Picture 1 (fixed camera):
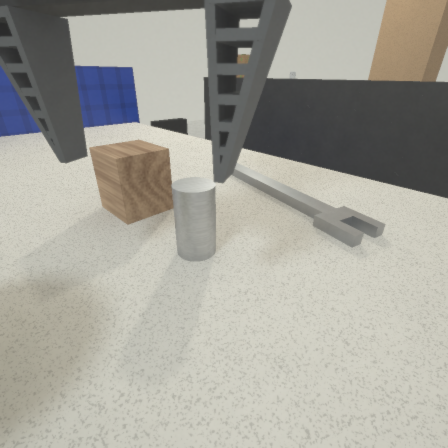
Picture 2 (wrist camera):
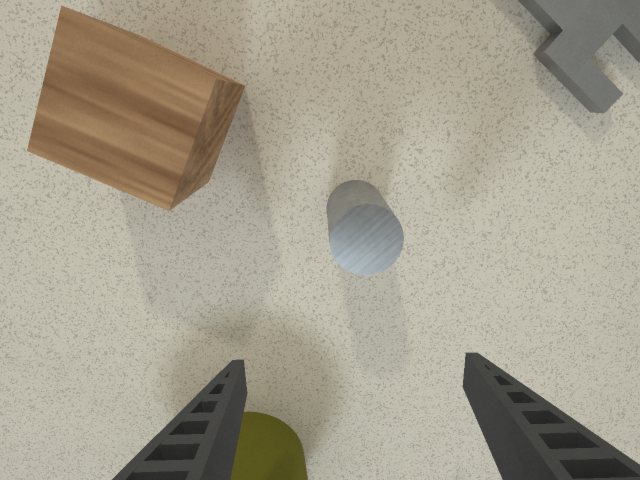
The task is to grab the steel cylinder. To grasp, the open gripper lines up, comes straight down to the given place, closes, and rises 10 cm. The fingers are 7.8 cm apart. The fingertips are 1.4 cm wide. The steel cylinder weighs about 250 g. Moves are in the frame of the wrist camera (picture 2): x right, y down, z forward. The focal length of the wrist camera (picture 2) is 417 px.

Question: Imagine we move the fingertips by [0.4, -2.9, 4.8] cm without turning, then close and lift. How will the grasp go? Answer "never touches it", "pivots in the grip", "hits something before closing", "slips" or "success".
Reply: never touches it

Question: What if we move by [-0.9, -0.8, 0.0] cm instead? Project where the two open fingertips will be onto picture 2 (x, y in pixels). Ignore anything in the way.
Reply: [220, 353] and [439, 347]

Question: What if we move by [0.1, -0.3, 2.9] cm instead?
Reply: [259, 347] and [441, 341]

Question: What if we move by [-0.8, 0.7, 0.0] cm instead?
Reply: [222, 395] and [440, 389]

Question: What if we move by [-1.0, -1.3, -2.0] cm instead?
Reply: [202, 355] and [453, 347]

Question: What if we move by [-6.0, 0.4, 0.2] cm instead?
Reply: [81, 386] and [295, 379]

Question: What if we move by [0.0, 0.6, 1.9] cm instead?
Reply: [254, 375] and [447, 369]
